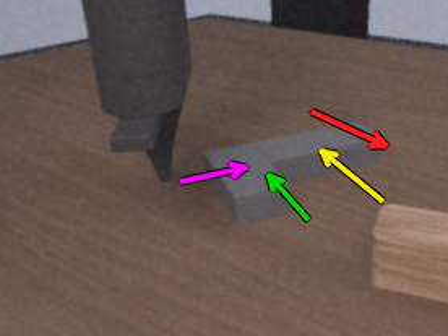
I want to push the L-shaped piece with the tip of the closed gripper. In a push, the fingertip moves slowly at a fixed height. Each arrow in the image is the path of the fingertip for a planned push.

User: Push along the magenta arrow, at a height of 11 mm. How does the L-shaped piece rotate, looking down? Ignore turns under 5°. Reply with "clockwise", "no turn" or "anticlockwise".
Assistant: no turn
